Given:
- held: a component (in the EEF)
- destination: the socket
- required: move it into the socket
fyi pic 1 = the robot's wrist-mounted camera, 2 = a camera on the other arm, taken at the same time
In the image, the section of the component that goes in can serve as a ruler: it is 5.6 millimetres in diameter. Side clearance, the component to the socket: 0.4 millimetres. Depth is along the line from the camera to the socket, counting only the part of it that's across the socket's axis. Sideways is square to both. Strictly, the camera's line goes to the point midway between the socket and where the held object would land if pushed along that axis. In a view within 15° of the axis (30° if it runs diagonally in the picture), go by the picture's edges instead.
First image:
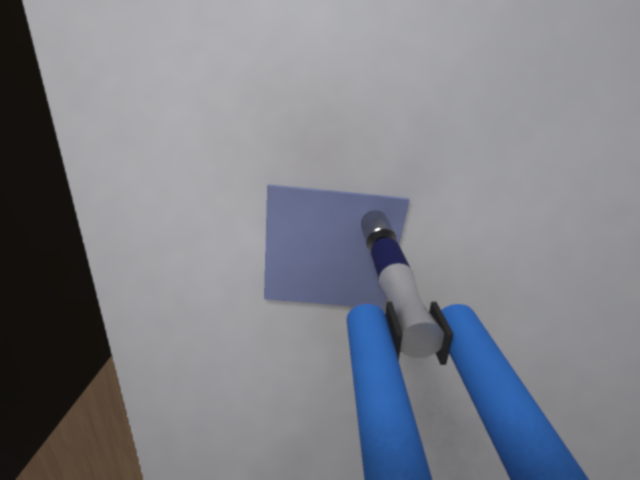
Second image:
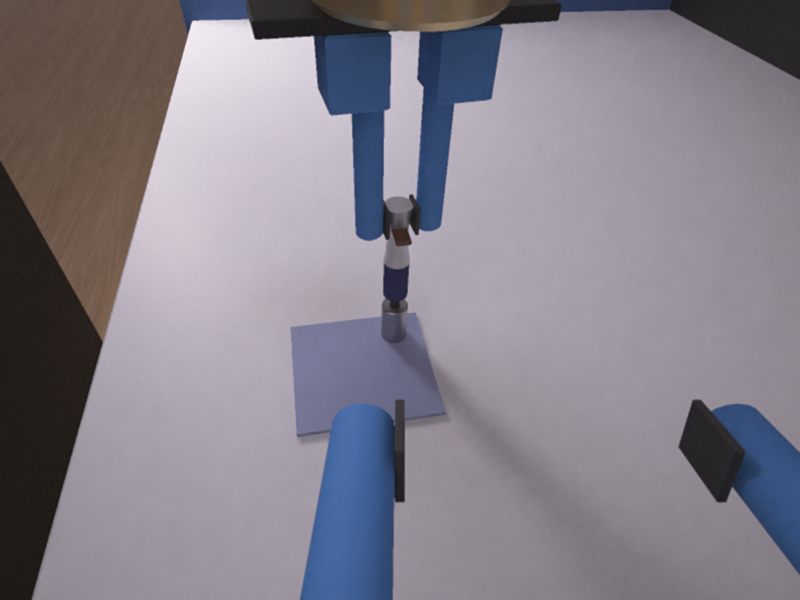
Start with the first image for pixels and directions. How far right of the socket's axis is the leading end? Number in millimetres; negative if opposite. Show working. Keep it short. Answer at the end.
Leading end at (382, 242), socket at (381, 242)
Gap along the axis ≈ 0.2 mm
Pushed straight in, it lands at (381, 242)
Its miss has a component of 0.1 px left
Scale that way ≈ 2.06 px/mm
Offset = 0.1 / 2.06 = 0.0 mm
Answer: 0.0
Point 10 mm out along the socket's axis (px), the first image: (385, 251)
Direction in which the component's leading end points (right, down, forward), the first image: [0.00, -0.43, 0.90]
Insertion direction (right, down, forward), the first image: [0.00, -0.44, 0.90]
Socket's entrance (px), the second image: (394, 304)
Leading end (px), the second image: (394, 304)
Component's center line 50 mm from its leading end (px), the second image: (397, 233)
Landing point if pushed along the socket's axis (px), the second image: (394, 304)
